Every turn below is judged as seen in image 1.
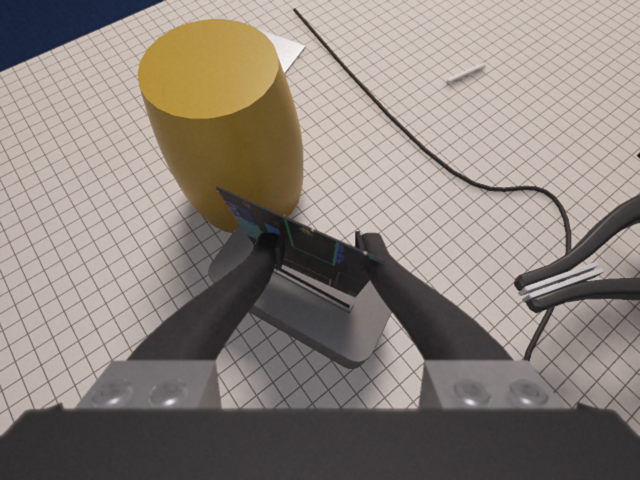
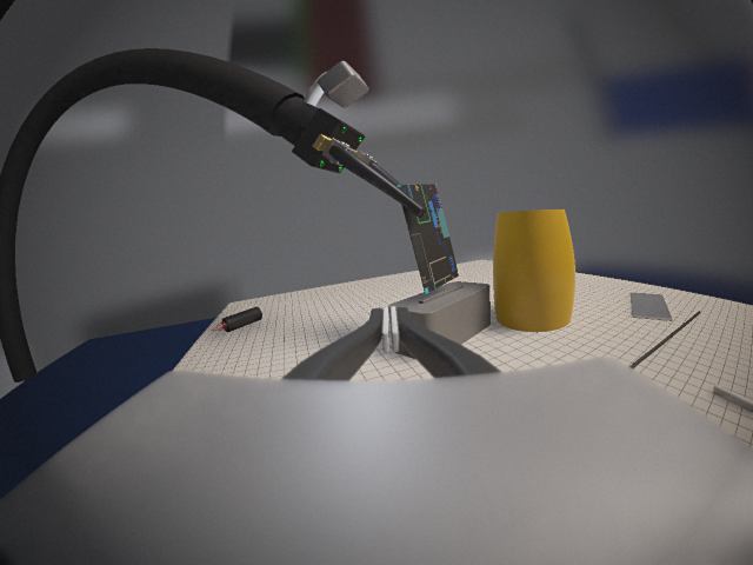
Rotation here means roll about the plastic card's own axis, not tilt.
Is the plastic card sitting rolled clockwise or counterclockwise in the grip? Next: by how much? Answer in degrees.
24.7° clockwise

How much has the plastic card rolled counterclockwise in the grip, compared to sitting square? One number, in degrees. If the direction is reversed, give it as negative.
-24.7
